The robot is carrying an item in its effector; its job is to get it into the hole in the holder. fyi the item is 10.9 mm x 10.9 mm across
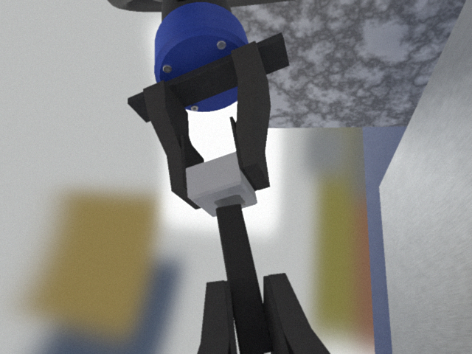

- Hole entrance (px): (230, 203)
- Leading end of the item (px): (228, 210)
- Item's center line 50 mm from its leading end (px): (254, 342)
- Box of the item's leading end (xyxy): [215, 203, 241, 218]
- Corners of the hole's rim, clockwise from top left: (212, 201), (238, 193), (247, 204), (223, 211)
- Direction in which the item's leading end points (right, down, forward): [-0.19, -0.84, 0.51]
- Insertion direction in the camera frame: [-0.15, -0.84, 0.52]
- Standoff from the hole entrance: 5.6 mm
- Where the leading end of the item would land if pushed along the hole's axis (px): (226, 199)

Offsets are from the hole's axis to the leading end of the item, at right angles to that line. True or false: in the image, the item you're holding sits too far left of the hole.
True

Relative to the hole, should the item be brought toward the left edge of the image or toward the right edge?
It should be brought toward the right edge.

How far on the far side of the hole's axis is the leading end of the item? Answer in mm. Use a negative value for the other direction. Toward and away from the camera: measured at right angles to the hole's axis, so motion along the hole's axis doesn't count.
-4.2

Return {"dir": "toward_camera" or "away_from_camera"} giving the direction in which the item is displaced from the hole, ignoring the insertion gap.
{"dir": "toward_camera"}

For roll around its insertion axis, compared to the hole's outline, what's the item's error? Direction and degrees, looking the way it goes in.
Clockwise 21°
